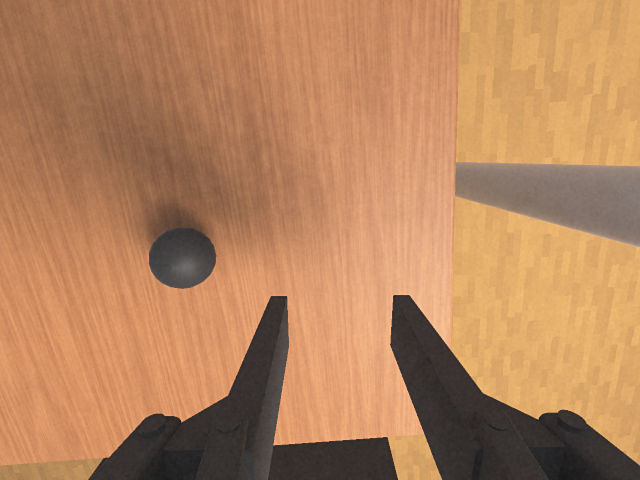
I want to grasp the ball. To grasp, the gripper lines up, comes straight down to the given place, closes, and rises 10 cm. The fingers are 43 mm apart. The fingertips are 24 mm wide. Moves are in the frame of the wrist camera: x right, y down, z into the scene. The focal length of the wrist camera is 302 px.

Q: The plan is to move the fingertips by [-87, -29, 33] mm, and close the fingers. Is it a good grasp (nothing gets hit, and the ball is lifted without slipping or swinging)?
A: No.
